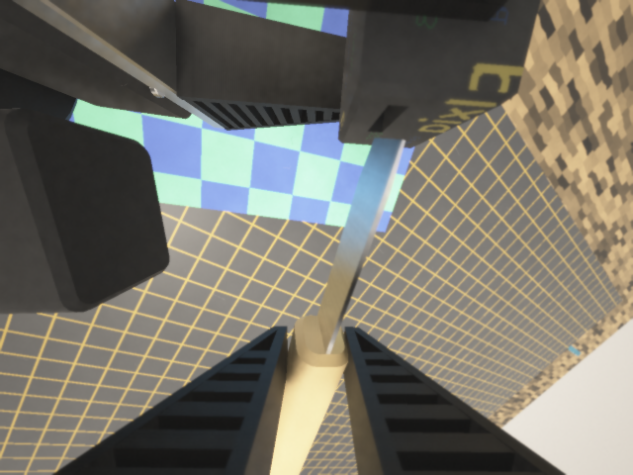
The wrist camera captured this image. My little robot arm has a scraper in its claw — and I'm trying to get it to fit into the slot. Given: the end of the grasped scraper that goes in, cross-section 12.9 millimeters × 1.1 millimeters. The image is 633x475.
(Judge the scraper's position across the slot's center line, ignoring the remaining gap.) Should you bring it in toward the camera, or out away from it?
Out away from it

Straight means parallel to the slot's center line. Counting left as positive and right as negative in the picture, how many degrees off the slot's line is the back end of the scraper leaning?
12°

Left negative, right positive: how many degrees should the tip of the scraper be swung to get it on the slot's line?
-12°

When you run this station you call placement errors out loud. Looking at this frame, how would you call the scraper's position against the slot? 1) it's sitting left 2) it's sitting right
2

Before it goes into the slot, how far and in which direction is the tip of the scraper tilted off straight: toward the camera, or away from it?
9° toward the camera

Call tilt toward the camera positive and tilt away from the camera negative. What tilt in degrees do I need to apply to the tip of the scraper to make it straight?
-9°
